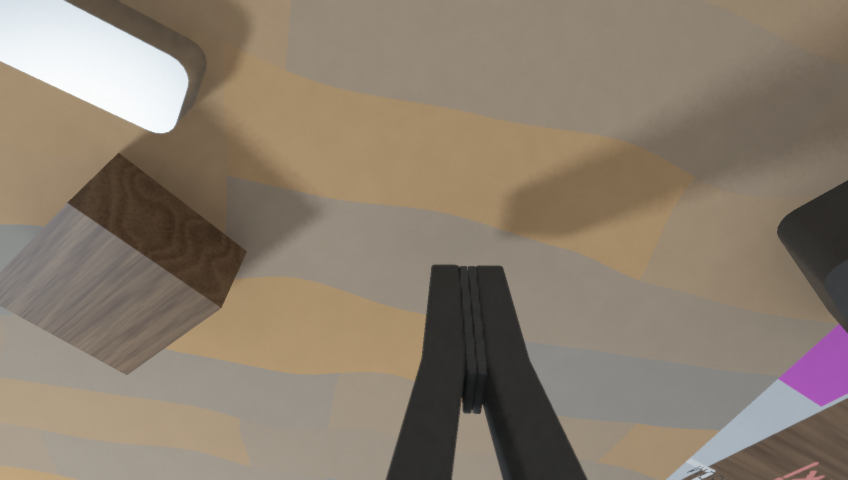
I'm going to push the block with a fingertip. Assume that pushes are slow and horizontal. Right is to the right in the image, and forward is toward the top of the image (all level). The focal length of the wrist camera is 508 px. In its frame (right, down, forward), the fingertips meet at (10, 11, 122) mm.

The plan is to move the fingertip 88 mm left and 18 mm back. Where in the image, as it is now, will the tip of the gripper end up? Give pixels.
(127, 334)

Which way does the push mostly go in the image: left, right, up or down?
left

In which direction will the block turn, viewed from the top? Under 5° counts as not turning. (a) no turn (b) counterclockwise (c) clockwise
c
